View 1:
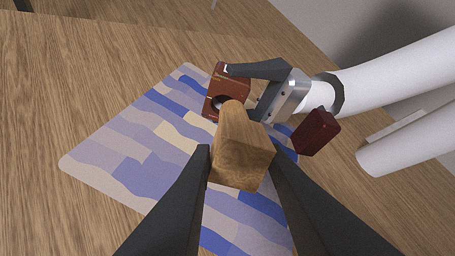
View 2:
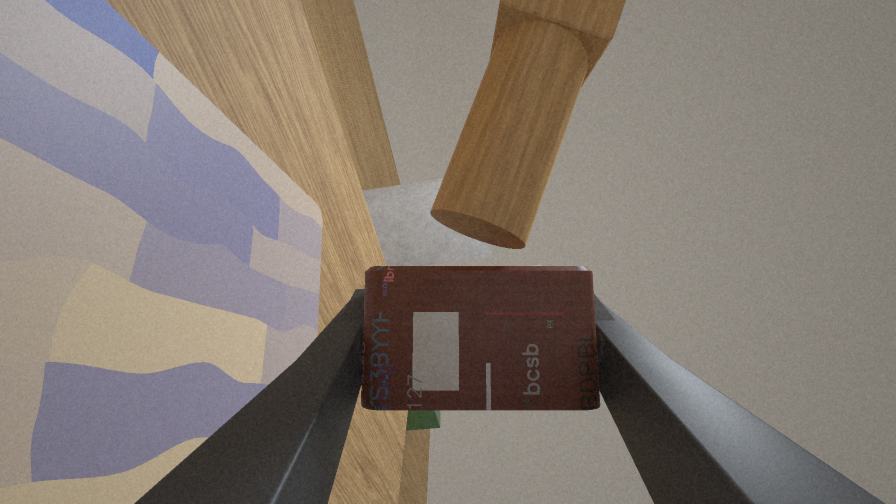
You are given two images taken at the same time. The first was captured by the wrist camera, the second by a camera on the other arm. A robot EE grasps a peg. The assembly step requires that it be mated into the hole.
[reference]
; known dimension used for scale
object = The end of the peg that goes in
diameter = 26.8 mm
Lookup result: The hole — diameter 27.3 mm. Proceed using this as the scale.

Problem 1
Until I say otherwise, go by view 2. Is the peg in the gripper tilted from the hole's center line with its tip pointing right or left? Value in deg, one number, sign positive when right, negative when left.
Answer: -21
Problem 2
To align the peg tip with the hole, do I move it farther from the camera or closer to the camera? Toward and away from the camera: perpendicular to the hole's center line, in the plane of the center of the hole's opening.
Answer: Farther
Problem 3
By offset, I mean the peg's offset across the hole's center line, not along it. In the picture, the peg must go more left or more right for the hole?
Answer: More left
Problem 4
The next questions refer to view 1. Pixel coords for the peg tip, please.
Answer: (232, 112)
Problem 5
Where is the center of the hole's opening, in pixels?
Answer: (223, 106)
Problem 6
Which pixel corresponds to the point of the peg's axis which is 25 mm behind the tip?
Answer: (233, 121)
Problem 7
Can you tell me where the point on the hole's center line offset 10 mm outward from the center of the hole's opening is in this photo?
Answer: (222, 112)
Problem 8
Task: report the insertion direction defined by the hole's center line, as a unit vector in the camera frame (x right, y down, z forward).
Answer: [0.11, -0.67, 0.73]
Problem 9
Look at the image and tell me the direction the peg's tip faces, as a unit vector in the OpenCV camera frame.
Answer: [-0.02, -0.39, 0.92]
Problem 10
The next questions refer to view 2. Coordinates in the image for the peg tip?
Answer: (476, 230)
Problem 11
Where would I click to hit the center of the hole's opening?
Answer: (459, 271)
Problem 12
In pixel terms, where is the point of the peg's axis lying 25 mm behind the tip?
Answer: (507, 147)
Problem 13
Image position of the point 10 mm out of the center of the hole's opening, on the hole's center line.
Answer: (459, 238)
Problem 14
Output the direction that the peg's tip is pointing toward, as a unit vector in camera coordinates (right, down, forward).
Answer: [-0.35, 0.93, -0.12]
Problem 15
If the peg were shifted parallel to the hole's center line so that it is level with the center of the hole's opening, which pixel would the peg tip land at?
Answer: (477, 268)
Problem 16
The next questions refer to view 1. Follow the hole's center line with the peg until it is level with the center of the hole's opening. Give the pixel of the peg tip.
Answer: (233, 106)
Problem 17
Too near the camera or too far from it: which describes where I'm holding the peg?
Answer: Too near the camera.
